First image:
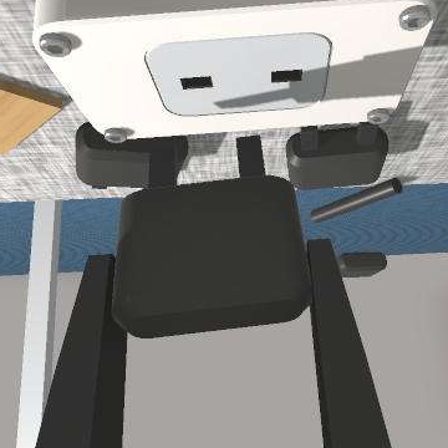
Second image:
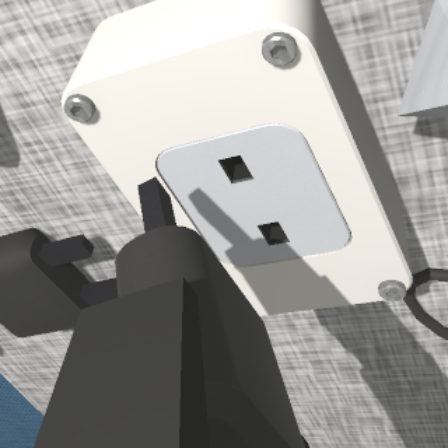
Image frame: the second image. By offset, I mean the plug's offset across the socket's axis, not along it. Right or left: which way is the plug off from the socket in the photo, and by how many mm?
Left, 15.7 mm
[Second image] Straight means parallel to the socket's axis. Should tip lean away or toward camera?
toward
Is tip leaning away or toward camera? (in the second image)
away
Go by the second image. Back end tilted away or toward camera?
toward
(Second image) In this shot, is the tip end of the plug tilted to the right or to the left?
It's tilted to the left.
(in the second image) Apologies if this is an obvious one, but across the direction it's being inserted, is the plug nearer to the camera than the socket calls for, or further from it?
nearer
